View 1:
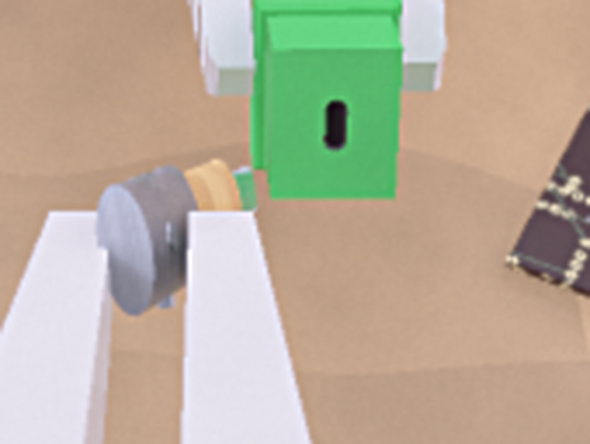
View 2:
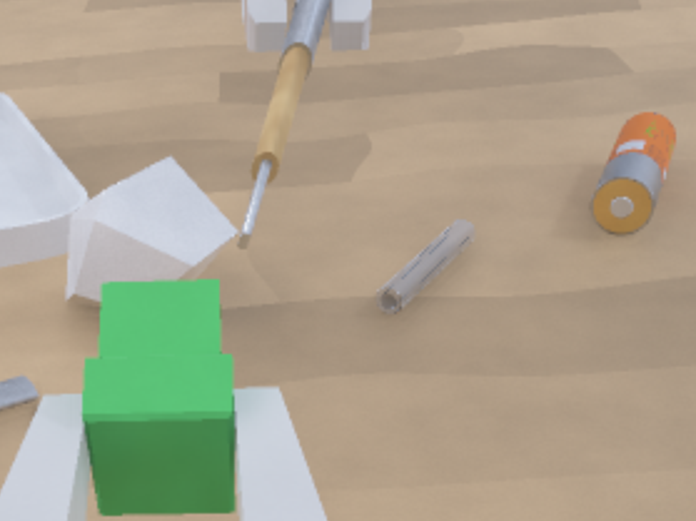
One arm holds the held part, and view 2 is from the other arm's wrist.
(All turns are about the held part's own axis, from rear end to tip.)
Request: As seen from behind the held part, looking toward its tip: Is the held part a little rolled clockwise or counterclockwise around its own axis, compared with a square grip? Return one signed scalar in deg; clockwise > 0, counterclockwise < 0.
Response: -10

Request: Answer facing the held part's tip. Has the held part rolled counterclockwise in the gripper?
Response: No
